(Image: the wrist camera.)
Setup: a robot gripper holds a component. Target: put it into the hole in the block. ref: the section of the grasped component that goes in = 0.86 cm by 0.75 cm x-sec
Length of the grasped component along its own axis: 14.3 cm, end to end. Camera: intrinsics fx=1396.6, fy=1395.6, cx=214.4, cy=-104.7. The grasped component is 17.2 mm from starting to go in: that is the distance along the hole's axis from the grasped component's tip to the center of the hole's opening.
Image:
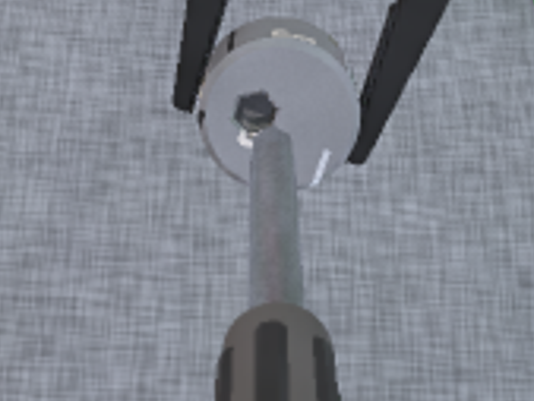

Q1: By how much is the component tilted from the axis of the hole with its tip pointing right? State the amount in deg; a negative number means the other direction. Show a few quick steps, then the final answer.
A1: Tip at (272, 144)
50 mm back along its center line: (275, 252)
If it were straight, that would be at (275, 252)
The difference has a component of 0.0 px right
At about 6.15 px/mm, that's 0.0 / 6.15 = 0.0 mm
Its tail end leans asin(0.0 / 50) = 0° that way
Answer: 0

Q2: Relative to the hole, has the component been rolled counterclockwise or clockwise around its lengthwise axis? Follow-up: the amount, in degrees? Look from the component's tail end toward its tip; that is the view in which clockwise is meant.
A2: 18° counterclockwise
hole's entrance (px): (255, 114)
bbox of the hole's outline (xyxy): [234, 94, 276, 134]
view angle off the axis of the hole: 19°
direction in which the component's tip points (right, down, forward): [0.03, -0.17, 0.98]
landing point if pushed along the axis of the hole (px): (271, 116)
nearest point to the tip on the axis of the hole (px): (255, 143)
